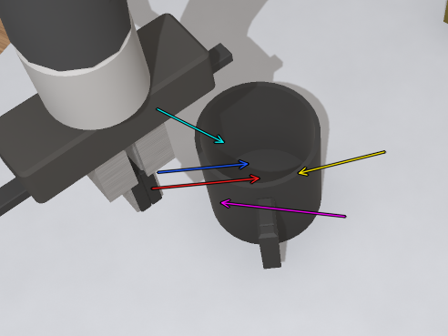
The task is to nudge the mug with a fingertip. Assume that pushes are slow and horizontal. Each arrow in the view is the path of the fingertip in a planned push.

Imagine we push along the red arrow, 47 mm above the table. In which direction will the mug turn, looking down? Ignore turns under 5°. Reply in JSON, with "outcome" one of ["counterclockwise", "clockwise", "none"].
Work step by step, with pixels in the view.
The push goes from (152, 188) to (258, 178).
In the view, it goes mostly right.
The center of mass is at (263, 178). Projected to the push's height, it's at (262, 167).
The push's line passes below the center of mass.
Pushing right, below the center of mass, turns it counterclockwise.
Answer: {"outcome": "counterclockwise"}
